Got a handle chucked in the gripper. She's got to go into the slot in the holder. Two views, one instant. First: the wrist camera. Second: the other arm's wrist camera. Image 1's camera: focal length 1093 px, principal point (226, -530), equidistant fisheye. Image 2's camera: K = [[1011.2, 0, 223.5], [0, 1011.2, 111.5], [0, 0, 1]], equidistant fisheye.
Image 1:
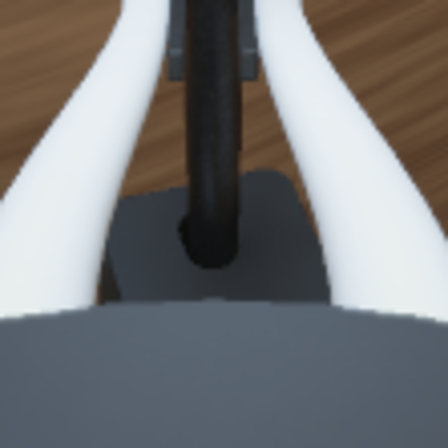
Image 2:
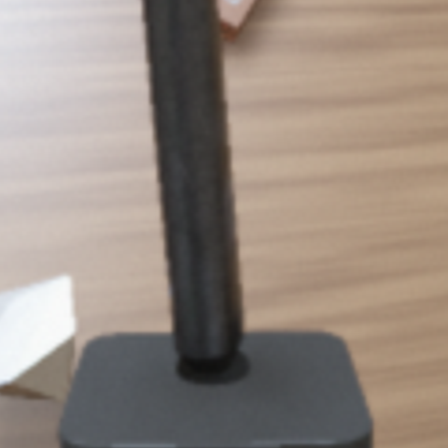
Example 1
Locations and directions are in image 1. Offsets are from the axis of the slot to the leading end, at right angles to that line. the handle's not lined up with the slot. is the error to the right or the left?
to the right
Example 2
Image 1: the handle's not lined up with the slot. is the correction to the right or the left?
to the left
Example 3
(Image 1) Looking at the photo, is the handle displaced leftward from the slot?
No
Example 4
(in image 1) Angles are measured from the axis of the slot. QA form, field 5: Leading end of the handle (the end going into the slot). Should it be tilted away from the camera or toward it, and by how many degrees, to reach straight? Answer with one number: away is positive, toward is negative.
-2°
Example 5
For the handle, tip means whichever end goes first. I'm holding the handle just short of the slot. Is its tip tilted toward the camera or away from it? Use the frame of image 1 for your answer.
Away from the camera.
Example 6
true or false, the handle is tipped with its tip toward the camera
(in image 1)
false
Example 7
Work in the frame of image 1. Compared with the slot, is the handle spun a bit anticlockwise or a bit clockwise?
clockwise
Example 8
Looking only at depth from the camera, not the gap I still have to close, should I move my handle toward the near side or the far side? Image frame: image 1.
Toward the far side.
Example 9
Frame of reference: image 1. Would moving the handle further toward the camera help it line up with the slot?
No
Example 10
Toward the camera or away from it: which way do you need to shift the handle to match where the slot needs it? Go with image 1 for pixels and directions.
Away
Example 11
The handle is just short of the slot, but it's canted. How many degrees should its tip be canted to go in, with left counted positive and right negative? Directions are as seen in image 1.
+4°
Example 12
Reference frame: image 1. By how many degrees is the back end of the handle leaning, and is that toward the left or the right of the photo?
4°, toward the left.
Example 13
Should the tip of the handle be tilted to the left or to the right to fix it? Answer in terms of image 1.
The tip should be tilted to the left.
